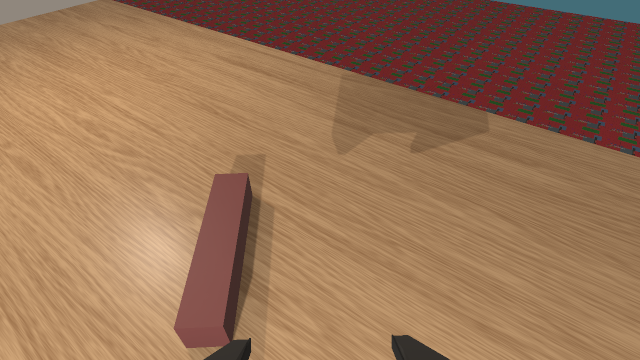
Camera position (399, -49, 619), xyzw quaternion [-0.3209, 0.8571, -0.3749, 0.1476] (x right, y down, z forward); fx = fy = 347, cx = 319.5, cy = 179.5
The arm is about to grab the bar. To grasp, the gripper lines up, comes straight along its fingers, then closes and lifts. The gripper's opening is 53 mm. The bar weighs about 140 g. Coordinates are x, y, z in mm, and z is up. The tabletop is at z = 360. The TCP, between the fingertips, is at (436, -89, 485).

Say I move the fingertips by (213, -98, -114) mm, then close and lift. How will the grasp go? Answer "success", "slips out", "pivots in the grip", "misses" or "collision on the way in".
success

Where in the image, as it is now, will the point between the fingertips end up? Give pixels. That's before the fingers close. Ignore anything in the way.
(231, 182)

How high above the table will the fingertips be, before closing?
11 mm

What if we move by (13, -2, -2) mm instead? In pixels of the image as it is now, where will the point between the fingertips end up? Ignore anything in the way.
(300, 319)

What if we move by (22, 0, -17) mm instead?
(284, 325)

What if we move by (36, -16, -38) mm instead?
(290, 304)
